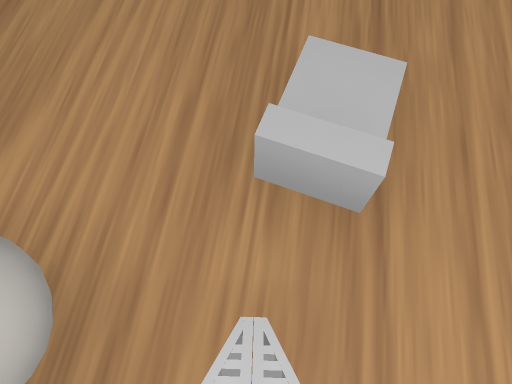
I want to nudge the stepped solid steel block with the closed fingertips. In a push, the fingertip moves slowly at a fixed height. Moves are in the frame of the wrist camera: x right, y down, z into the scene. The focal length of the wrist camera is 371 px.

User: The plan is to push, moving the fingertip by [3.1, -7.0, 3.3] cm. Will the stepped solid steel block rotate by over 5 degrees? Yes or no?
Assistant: No

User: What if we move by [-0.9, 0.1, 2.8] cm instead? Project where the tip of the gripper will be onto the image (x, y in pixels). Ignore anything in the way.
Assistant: [231, 310]

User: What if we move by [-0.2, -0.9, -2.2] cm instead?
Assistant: [245, 334]

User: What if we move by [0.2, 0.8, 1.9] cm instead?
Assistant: [258, 336]

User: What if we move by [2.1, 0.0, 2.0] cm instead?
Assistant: [307, 314]
